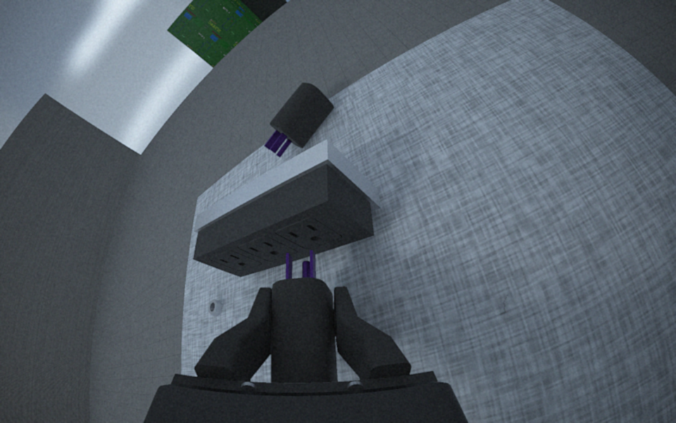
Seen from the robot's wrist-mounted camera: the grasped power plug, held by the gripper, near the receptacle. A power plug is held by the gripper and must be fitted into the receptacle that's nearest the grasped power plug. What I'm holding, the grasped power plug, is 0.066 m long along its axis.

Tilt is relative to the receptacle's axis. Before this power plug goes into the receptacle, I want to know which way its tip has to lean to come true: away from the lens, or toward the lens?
Toward the lens

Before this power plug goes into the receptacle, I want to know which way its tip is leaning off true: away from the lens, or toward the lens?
Away from the lens

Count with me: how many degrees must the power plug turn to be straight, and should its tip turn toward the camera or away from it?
3 degrees, toward the camera.

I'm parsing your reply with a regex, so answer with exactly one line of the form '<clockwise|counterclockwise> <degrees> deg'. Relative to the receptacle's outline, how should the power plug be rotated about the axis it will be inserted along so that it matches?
counterclockwise 24 deg

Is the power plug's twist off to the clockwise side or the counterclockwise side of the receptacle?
clockwise

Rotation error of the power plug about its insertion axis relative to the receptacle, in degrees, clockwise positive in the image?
+24

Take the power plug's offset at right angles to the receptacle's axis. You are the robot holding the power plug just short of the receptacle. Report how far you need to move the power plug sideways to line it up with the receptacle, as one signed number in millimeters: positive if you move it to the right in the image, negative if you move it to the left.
+3 mm

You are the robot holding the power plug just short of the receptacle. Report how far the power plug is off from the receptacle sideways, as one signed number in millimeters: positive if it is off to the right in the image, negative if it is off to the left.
-3 mm

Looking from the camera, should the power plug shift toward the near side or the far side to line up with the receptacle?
Near side

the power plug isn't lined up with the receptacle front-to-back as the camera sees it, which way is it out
back, away from the camera

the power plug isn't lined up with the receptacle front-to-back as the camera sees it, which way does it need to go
forward, toward the camera
